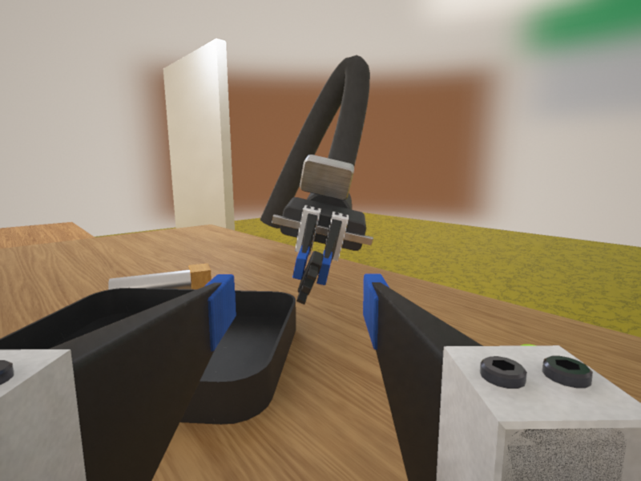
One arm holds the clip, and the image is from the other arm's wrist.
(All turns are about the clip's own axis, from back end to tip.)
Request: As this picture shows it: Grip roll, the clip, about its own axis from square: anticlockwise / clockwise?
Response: clockwise
